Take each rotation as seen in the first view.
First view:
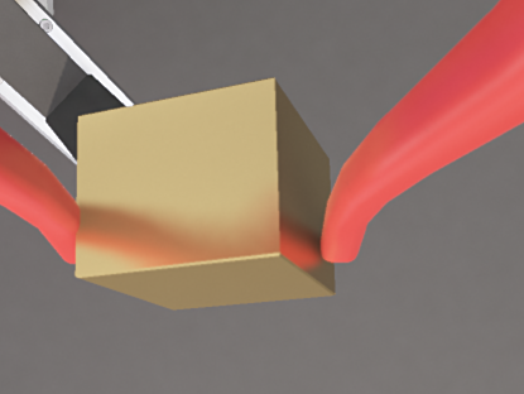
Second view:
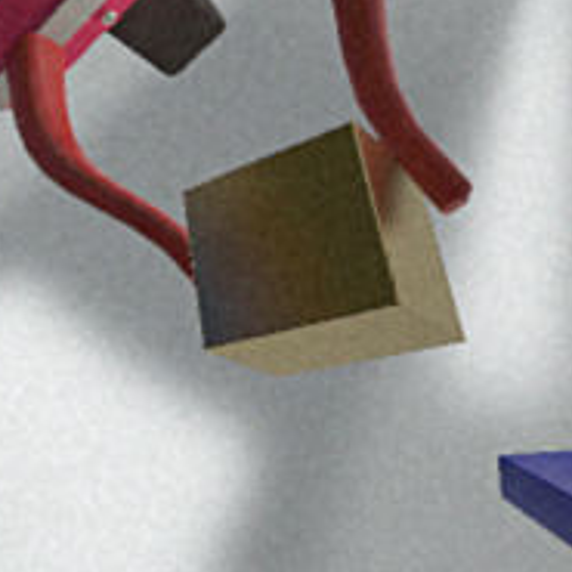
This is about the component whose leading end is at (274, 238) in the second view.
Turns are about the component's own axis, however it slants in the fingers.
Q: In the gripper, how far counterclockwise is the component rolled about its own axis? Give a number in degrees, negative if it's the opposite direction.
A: 18.5
